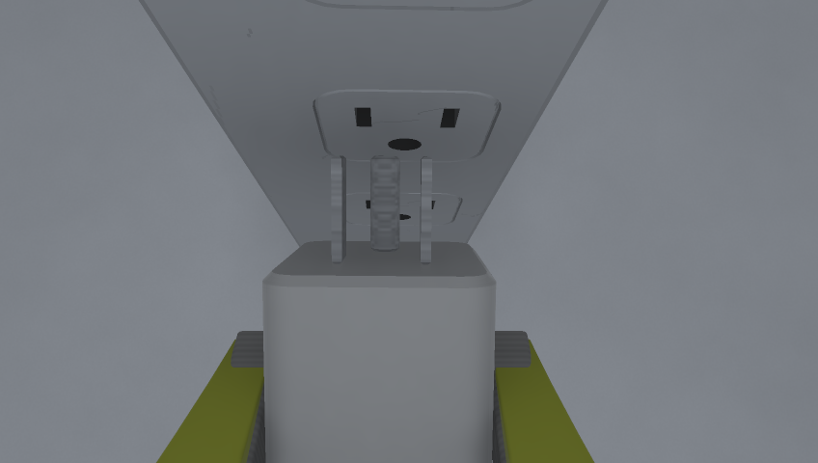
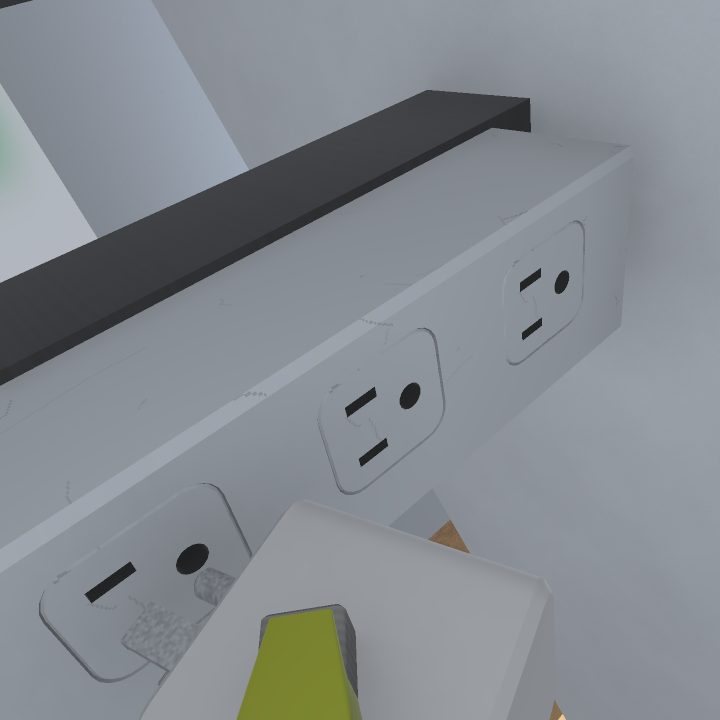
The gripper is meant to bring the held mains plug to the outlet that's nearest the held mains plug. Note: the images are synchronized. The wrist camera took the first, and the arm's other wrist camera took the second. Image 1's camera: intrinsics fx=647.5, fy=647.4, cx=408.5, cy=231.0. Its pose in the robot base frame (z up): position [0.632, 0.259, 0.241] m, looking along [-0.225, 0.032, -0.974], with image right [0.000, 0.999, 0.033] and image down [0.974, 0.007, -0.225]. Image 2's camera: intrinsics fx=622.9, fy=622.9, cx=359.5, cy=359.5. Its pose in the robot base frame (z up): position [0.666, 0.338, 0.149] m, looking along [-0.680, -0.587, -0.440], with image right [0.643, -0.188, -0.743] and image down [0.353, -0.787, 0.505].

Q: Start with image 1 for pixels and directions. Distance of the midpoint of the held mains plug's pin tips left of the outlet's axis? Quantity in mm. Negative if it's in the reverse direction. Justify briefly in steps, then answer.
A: Tip at [383, 156], outlet at [405, 131]
Gap along the axis ≈ 4.2 mm
Pushed straight in, it lands at [384, 130]
Its miss has a component of 21.4 px left
Scale that way ≈ 6.47 px/mm
Offset = 21.4 / 6.47 = 3.3 mm
=> 3.3

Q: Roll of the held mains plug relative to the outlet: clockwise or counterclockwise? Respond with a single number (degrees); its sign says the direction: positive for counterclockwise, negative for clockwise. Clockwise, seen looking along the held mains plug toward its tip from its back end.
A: 2

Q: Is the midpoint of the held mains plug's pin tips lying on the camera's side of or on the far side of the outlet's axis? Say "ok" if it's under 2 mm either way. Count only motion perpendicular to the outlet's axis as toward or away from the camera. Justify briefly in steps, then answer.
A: Image 1: tip at [383, 156], outlet at [405, 131]
Image 2: tip at [178, 614], outlet at [159, 583]
Let g be the gap along the axis, d the offset away from image 1's camera, and s the offset to the right in image 1
s ≈ -3.3 mm
In image 1 it looks 3.8 mm out along the axis: 0.93 g + 0.37 d + 0.01 s = 3.8
In image 2 it looks -0.3 mm across the axis (right is positive): 1.0 d + 0.01 s = -0.3
Solving: g = 4.2 mm, d = -0.3 mm
=> ok

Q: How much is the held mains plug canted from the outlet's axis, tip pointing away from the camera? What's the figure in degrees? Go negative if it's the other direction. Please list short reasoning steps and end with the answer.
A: If it were straight, the held mains plug would be seen about 70° from end-on
It's seen about 90° from end-on
Its back end leans 90 - 70 = 20° away from the camera, so its tip points towards the camera
=> -20

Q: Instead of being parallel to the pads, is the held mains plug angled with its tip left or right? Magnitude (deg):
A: 0°
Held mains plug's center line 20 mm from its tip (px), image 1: [383, 284]
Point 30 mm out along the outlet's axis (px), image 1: [405, 326]
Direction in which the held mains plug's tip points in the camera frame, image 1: [0.01, -0.99, -0.12]
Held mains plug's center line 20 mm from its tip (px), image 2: [283, 667]
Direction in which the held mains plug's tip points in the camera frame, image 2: [-0.86, -0.16, 0.49]
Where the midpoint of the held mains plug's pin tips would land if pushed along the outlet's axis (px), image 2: [166, 597]
